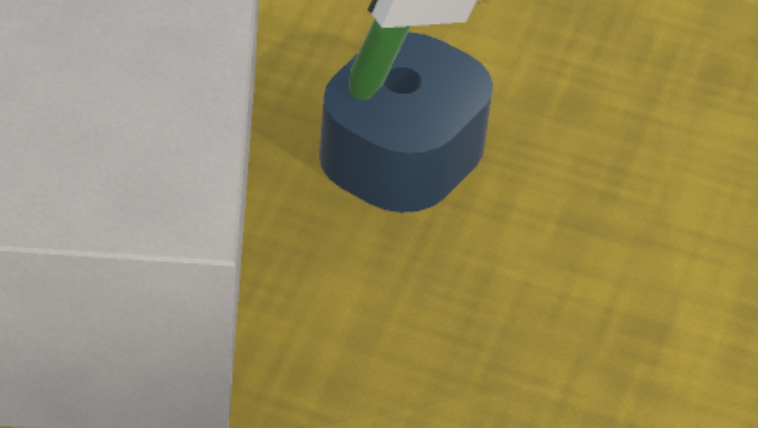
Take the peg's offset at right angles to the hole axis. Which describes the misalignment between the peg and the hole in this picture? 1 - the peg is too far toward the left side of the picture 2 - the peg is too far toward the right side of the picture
1

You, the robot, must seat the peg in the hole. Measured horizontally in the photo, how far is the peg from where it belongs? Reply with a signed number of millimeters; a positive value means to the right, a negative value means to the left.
-7.8 mm

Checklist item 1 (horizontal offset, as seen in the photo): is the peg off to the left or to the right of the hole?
Left

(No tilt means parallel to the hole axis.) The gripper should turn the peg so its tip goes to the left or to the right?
So the tip goes to the right.

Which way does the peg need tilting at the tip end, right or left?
Right

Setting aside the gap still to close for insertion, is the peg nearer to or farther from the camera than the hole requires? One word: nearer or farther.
nearer

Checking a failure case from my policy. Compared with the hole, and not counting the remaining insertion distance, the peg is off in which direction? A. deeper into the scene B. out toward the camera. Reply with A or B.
B

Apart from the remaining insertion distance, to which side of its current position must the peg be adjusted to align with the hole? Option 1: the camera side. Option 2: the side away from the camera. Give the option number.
2

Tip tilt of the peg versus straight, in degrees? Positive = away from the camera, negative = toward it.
-7°
